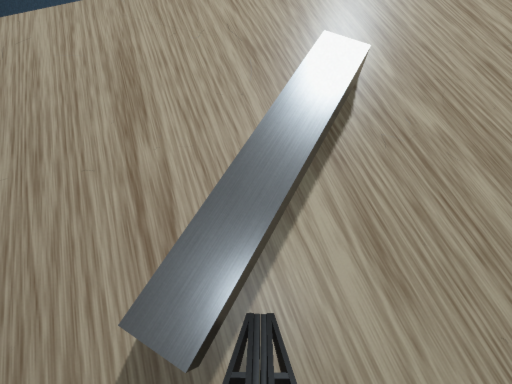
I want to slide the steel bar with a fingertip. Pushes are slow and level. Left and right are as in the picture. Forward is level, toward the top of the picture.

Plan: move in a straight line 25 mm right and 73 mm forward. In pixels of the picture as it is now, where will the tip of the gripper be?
(307, 164)

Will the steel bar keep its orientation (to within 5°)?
Yes

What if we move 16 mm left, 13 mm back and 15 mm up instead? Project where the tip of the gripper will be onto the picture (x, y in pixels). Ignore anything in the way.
(212, 357)

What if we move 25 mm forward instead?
(259, 257)

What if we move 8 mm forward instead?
(260, 297)
